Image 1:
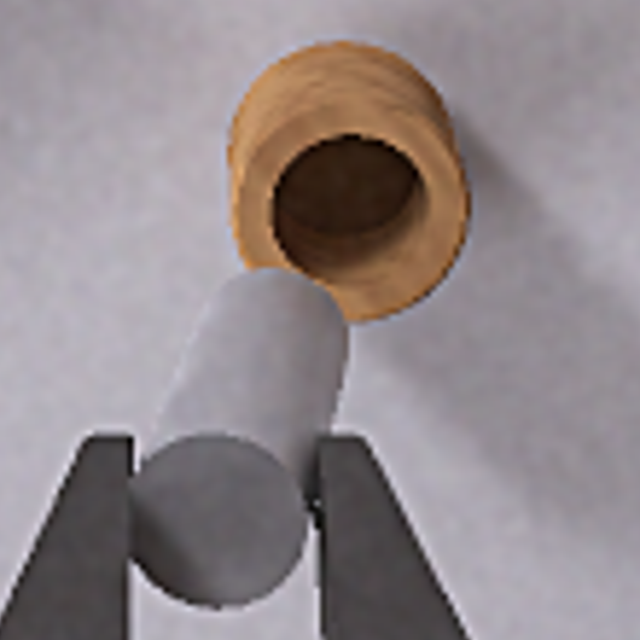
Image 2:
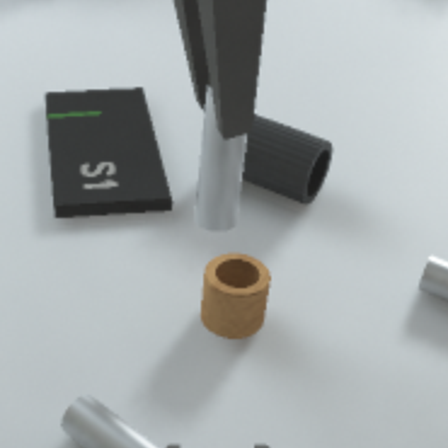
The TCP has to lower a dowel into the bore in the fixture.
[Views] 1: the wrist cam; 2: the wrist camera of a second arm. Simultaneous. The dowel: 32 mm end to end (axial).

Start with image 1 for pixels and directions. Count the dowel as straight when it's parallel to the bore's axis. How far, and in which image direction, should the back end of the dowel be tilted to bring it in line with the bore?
6° to the right

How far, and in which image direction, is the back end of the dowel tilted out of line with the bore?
6° to the left

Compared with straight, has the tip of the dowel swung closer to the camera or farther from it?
farther

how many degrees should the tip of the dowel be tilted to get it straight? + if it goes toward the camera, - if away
+4°

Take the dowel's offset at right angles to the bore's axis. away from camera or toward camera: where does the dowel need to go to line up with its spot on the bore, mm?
toward camera, 3.7 mm
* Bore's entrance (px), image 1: [350, 211]
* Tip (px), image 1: [272, 343]
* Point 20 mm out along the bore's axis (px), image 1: [367, 317]
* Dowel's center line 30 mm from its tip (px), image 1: [219, 508]
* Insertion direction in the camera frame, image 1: [0.00, -0.31, 0.95]
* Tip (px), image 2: [215, 220]
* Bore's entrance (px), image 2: [237, 273]
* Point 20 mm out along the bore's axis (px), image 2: [246, 202]
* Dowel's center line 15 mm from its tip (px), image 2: [222, 159]
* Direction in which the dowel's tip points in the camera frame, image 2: [-0.09, 0.75, 0.65]
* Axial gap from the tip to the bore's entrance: 12.1 mm
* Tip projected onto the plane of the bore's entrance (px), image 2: [211, 262]
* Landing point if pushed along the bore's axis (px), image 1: [267, 277]

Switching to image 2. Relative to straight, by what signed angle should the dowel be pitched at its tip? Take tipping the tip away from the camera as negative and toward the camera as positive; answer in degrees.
-7°

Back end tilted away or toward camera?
away
